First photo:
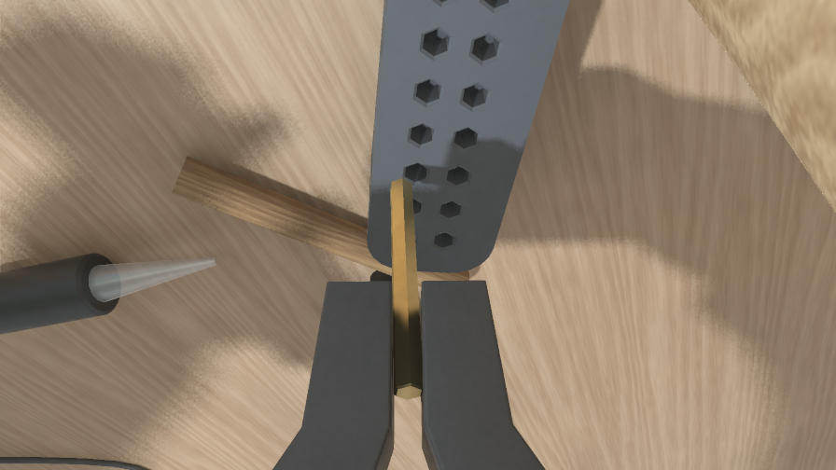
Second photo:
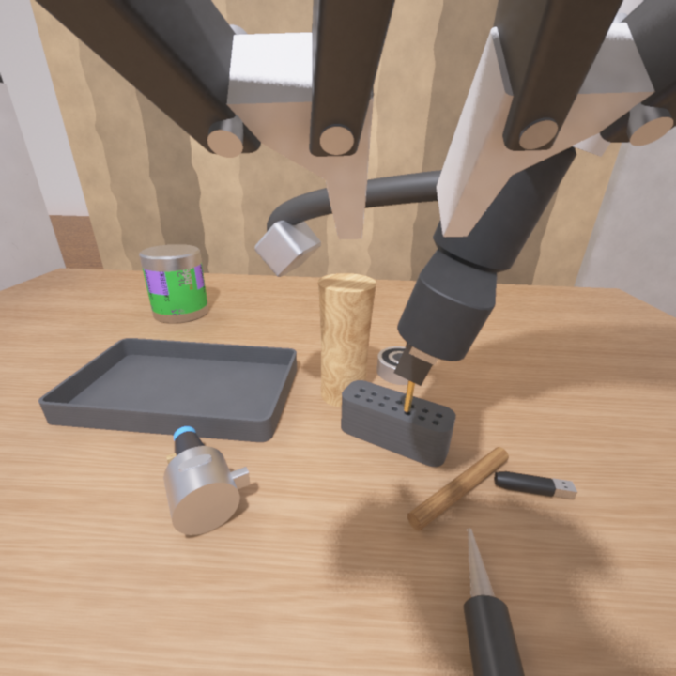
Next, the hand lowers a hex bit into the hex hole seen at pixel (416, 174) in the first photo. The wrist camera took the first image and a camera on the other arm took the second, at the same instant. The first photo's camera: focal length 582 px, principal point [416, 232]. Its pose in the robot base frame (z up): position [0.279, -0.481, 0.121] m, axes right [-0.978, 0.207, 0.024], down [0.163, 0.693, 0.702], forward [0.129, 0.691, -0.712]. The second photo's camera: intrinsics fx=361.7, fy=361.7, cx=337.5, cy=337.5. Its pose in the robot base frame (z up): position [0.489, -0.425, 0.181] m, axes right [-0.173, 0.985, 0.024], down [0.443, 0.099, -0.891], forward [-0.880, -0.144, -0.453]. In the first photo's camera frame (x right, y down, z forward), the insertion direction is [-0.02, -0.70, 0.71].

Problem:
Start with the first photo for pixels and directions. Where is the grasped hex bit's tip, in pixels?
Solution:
[401, 186]
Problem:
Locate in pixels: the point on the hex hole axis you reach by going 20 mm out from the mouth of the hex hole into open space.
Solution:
[418, 246]
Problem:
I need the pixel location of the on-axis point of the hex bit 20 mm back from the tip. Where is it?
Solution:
[404, 264]
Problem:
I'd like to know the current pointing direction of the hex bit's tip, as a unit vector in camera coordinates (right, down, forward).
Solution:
[-0.04, -0.72, 0.69]
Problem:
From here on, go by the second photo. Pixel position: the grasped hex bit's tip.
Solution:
[406, 410]
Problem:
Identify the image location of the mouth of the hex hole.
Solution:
[407, 412]
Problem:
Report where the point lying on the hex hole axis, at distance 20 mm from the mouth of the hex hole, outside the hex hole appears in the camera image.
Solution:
[411, 387]
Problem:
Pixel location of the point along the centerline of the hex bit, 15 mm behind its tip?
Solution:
[410, 390]
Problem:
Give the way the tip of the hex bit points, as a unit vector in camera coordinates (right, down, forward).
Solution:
[-0.06, 0.89, 0.45]
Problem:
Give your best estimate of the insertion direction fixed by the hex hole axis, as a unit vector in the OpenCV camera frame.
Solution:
[-0.02, 0.89, 0.45]
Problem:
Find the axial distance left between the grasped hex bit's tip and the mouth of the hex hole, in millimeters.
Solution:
4.3
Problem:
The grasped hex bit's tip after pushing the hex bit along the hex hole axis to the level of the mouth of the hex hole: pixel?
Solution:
[406, 415]
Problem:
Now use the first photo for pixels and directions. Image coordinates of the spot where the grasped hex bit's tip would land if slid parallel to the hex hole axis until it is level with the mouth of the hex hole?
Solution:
[401, 172]
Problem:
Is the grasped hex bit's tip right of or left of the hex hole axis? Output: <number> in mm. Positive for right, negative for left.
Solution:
-3.0
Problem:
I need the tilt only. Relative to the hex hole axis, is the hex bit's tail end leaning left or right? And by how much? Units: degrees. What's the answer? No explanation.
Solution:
1° right
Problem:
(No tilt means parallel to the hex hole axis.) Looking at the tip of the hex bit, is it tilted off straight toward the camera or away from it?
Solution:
Toward
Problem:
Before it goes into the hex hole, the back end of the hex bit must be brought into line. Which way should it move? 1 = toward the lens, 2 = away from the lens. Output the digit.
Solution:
1
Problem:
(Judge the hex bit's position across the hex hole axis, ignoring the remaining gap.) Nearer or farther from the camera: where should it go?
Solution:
farther
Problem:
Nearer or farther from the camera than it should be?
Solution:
nearer
